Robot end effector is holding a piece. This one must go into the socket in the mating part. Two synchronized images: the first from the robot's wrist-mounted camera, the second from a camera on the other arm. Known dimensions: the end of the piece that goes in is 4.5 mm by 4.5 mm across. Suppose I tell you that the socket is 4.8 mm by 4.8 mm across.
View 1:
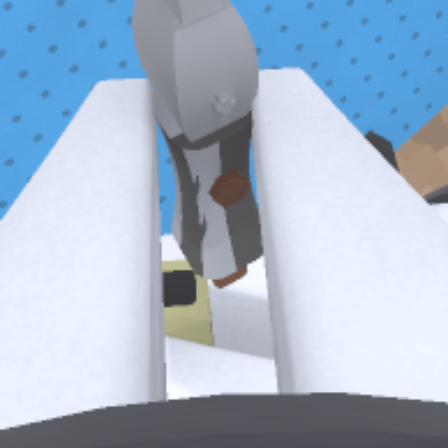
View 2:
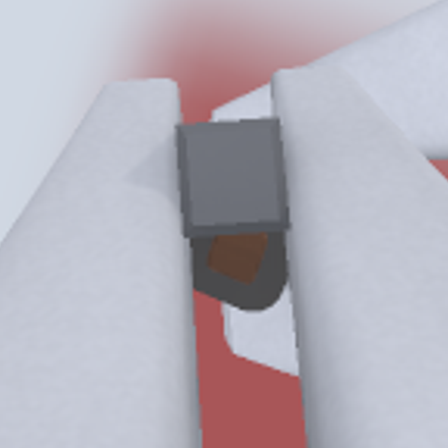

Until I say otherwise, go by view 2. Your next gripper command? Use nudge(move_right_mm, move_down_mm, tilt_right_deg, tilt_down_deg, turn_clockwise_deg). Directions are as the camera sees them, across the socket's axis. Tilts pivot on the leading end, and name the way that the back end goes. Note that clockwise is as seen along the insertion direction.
nudge(-0.3, -6.1, -1, 2, 25)
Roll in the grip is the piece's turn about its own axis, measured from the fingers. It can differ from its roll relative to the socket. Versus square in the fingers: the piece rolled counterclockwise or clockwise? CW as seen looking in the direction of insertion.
counterclockwise
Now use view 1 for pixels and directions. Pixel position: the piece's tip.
[225, 269]
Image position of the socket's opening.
[177, 288]
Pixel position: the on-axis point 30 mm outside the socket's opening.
[157, 118]
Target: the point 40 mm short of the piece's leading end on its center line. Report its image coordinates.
[191, 33]
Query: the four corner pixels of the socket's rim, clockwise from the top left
[157, 271], [195, 269], [197, 304], [158, 307]
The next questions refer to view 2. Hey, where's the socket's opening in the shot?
[232, 176]
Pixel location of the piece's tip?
[236, 251]
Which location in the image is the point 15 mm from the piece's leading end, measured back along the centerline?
[238, 237]
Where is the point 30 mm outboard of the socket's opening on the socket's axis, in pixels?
[232, 176]
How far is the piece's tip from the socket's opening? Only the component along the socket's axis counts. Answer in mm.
2.7 mm
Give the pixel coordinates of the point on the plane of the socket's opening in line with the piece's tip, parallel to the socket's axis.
[237, 253]
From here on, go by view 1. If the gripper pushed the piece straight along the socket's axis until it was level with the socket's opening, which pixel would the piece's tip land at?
[226, 283]
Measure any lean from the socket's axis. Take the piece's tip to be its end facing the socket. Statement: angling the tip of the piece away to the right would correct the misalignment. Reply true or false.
false
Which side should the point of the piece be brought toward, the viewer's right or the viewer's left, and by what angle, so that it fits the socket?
The viewer's left, 2°
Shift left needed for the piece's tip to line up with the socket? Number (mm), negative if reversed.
6.2
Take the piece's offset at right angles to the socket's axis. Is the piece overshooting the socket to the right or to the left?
right
